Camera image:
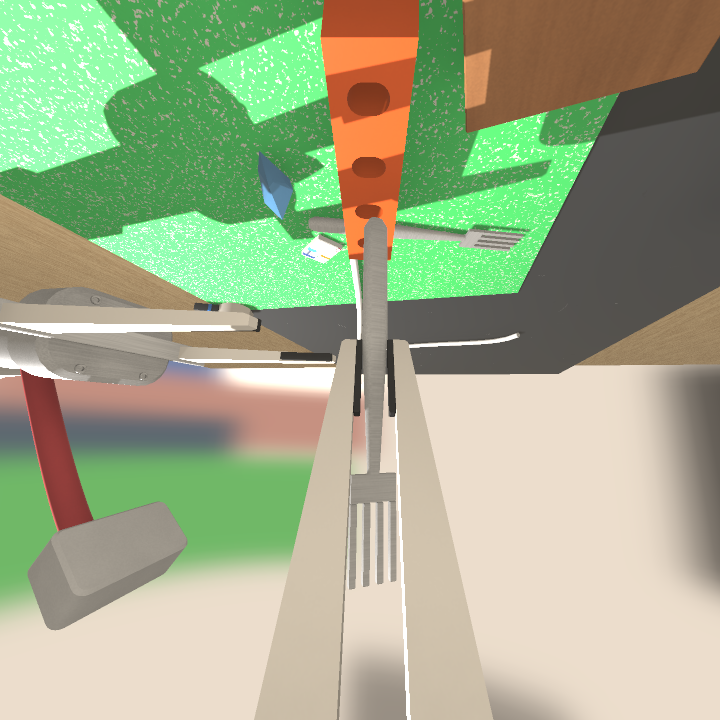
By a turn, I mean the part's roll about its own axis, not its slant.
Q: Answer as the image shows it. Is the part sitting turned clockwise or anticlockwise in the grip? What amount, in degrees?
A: clockwise, 22°
